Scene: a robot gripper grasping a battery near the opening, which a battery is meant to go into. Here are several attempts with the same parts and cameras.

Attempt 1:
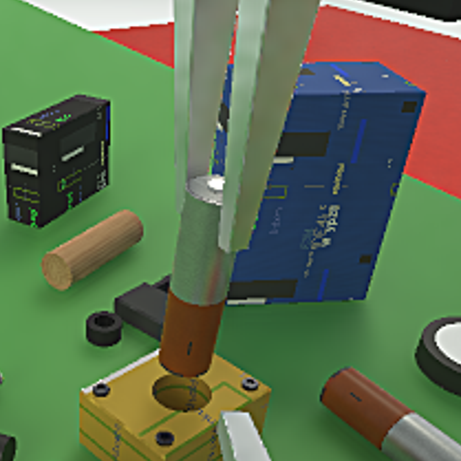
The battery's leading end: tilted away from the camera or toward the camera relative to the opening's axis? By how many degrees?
Away, 2°
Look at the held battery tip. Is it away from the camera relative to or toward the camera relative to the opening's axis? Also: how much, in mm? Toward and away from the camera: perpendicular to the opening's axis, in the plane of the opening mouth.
Away, 5 mm
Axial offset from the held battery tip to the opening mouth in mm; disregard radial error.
10 mm

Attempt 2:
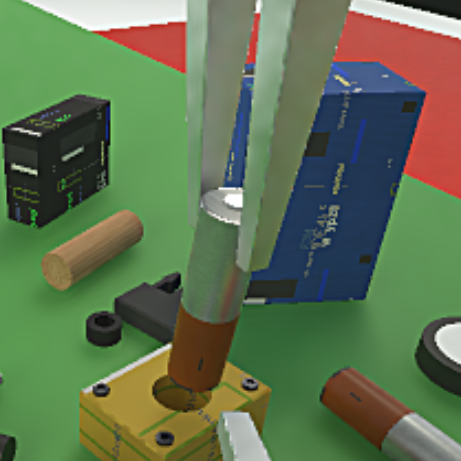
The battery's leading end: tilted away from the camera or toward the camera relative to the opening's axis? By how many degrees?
Away, 6°
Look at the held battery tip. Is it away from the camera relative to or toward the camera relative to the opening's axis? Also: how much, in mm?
Toward, 4 mm
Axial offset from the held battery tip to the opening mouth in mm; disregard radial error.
12 mm

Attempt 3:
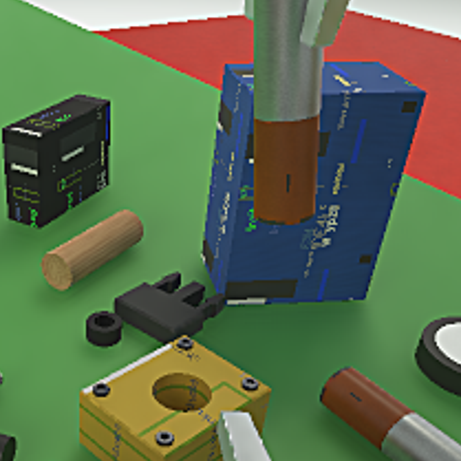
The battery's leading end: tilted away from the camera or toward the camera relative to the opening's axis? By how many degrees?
Toward, 4°
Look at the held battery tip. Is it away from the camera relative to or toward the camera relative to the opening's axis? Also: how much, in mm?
Away, 18 mm
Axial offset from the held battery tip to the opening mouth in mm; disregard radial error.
62 mm

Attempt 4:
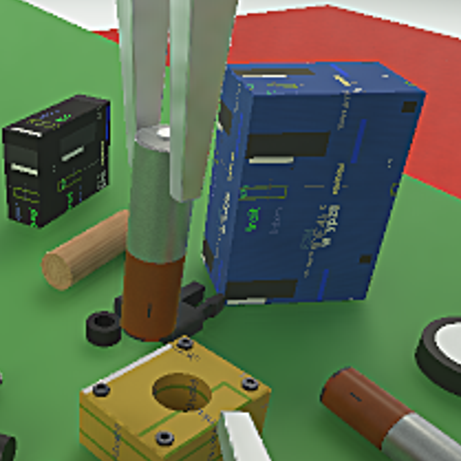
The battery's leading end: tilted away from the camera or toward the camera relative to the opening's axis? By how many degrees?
Away, 3°
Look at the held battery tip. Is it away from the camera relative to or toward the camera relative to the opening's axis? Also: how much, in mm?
Away, 3 mm
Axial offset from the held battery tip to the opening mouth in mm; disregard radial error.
25 mm

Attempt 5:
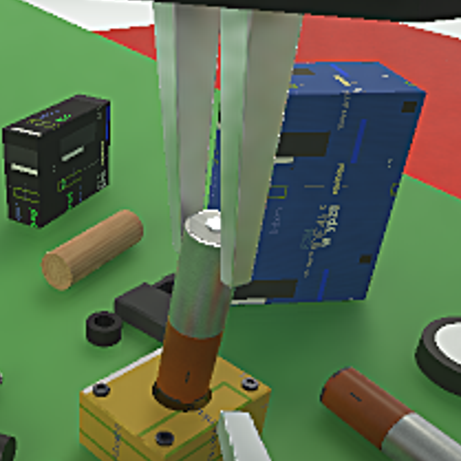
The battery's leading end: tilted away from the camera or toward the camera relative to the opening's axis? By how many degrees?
Away, 6°
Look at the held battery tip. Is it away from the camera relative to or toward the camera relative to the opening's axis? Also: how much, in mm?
Away, 2 mm
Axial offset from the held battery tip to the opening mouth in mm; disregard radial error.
2 mm

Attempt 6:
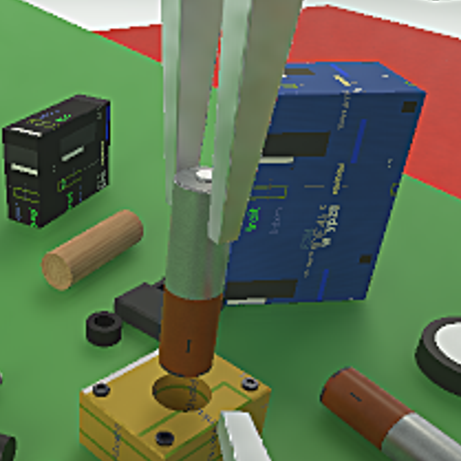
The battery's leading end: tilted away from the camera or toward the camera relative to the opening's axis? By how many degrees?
0°
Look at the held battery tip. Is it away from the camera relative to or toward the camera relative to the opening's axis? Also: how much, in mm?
0 mm
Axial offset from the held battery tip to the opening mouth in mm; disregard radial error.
13 mm

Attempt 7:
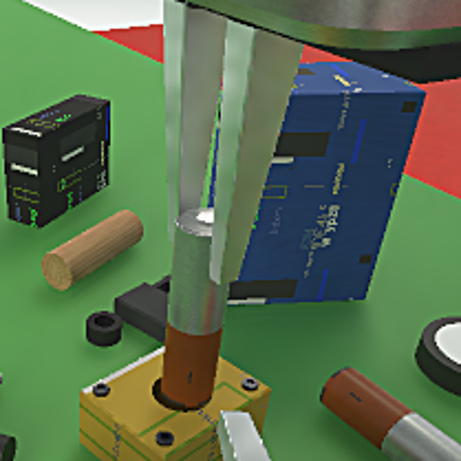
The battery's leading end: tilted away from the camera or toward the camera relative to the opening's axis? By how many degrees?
0°
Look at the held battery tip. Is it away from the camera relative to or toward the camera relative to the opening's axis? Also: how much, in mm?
Away, 1 mm
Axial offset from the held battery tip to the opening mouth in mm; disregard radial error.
0 mm
